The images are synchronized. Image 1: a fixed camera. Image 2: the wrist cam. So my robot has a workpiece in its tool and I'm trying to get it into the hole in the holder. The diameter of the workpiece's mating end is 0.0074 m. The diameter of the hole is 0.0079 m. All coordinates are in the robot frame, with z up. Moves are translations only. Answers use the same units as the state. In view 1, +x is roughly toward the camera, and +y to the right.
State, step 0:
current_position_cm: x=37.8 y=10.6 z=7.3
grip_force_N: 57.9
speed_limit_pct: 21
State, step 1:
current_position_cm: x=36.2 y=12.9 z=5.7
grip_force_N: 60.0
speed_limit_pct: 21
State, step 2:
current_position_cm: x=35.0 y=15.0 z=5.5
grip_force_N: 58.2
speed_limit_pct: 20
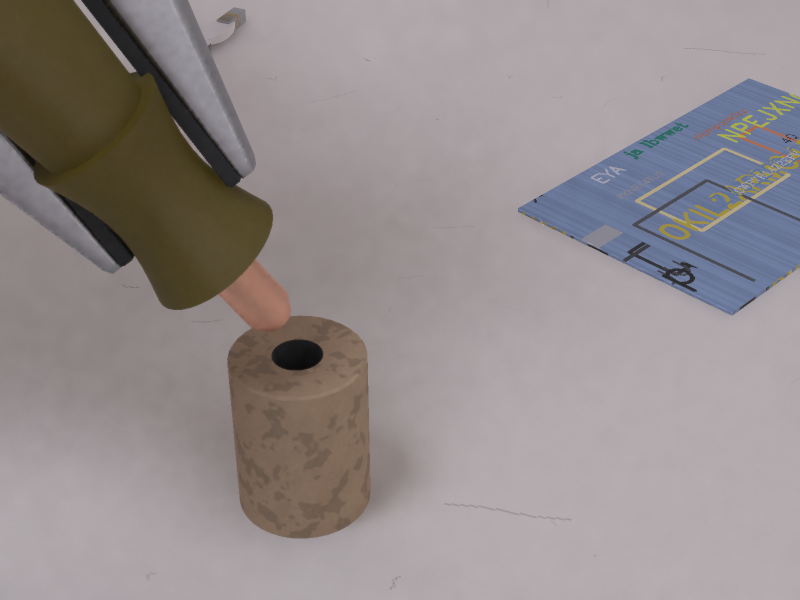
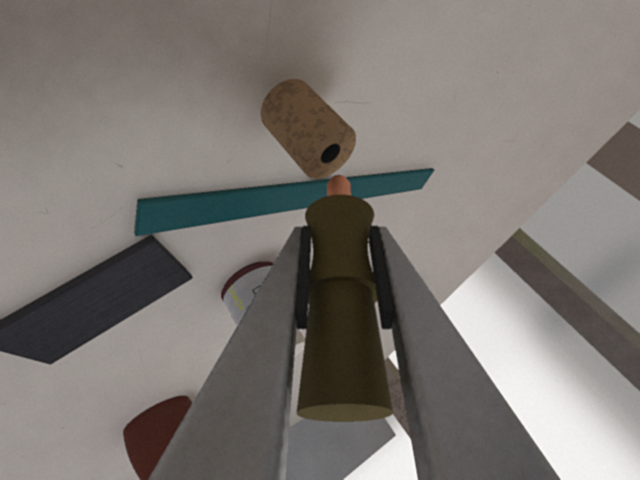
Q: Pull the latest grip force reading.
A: 58.2 N
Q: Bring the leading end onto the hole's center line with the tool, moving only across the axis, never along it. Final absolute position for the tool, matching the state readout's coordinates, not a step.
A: x=34.7 y=15.2 z=5.5
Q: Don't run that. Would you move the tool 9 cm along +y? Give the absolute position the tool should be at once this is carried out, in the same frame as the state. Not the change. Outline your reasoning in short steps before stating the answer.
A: Now at x=35.0 y=15.0 z=5.5
Move by x=0.0 y=9.0 z=0.0
x: 35.0 + 0.0 = 35.0
y: 15.0 + 9.0 = 24.0
z: 5.5 + 0.0 = 5.5
=> x=35.0 y=24.0 z=5.5
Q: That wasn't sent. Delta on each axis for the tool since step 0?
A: x=-2.8 y=4.4 z=-1.8
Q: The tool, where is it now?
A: x=35.0 y=15.0 z=5.5
